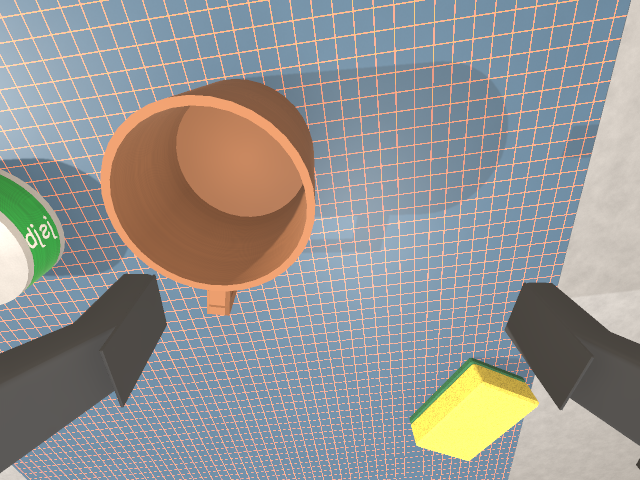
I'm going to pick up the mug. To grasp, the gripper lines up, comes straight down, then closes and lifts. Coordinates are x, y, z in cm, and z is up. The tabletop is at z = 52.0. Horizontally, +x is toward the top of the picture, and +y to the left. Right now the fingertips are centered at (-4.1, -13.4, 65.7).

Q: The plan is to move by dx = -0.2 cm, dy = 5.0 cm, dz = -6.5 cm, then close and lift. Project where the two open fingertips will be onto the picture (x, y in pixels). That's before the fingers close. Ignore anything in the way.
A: (104, 210) and (326, 216)

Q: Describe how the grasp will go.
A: It's held firmly, and lifts cleanly.

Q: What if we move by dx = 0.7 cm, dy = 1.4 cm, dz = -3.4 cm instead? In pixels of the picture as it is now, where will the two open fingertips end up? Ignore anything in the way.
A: (153, 223) and (431, 231)

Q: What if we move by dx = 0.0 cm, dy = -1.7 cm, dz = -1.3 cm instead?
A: (234, 271) and (544, 278)
